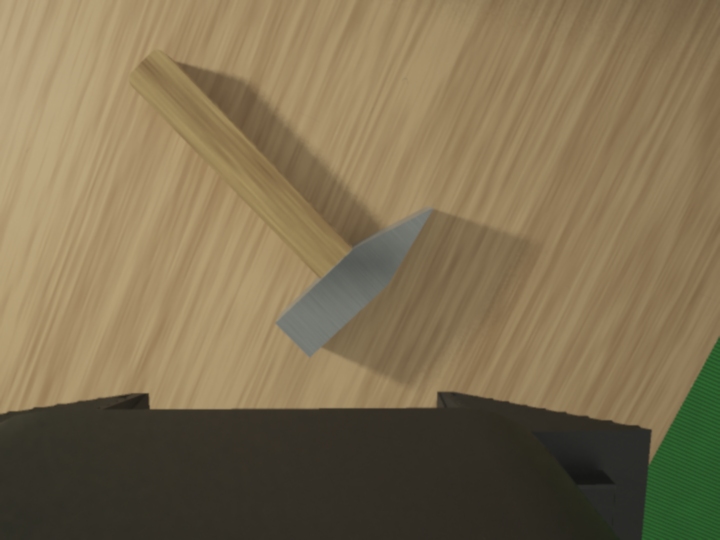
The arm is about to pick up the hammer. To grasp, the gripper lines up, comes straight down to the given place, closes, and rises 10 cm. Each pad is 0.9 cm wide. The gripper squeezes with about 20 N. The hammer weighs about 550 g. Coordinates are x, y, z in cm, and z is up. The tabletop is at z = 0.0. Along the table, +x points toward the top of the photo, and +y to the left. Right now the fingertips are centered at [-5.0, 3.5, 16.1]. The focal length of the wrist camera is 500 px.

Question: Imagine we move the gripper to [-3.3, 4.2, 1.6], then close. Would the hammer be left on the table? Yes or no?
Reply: Yes
